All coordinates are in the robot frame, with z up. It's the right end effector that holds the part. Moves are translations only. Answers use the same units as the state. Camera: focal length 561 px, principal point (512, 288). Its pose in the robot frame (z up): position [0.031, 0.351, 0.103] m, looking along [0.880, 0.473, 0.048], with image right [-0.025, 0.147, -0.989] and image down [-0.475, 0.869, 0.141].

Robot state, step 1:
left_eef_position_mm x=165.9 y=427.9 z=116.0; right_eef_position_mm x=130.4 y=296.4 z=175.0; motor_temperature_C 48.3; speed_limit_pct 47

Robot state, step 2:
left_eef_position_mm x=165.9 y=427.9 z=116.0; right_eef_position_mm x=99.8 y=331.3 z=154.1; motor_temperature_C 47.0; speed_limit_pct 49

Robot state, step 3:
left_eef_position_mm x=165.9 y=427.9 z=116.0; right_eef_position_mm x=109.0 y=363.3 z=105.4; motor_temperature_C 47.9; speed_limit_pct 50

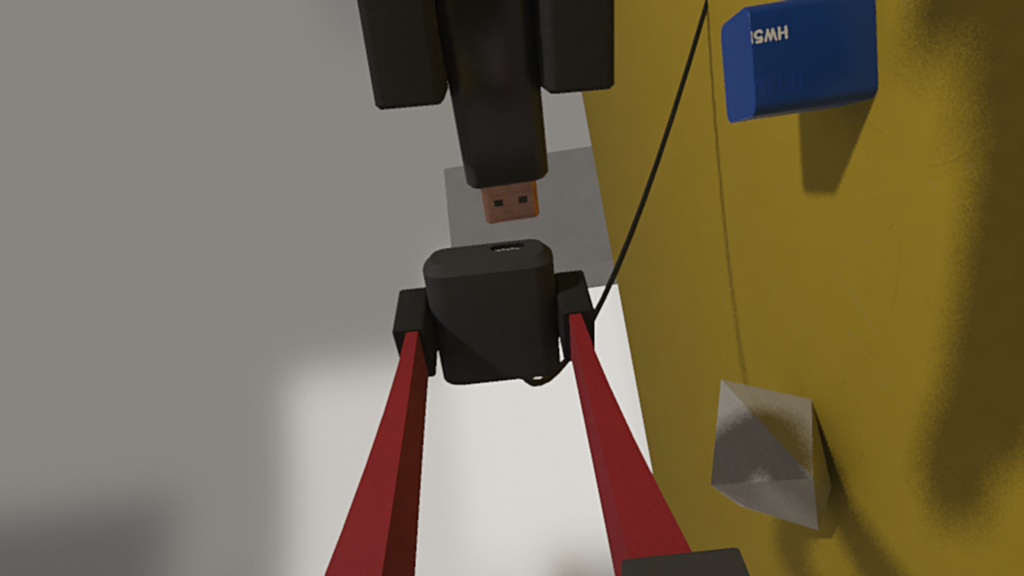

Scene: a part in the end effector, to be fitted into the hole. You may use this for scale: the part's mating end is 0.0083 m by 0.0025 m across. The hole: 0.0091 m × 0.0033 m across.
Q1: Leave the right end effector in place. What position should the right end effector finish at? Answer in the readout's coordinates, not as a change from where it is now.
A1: x=109.0 y=363.3 z=105.4
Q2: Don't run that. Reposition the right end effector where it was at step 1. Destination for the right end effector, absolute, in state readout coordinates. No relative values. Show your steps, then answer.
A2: Now at x=109.0 y=363.3 z=105.4
Move by x=21.4 y=-66.9 z=69.6
x: 109.0 + 21.4 = 130.4
y: 363.3 - 66.9 = 296.4
z: 105.4 + 69.6 = 175.0
=> x=130.4 y=296.4 z=175.0
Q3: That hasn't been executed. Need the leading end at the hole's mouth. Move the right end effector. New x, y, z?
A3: x=160.4 y=390.9 z=109.5
